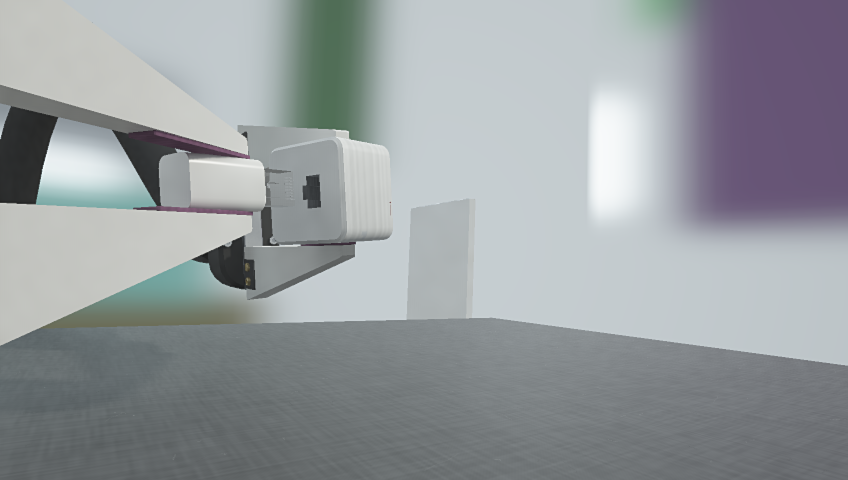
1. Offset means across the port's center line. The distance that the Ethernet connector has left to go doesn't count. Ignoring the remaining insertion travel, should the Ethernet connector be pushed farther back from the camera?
Yes.
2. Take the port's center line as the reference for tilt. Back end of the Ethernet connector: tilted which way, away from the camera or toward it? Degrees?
Toward the camera, 2°
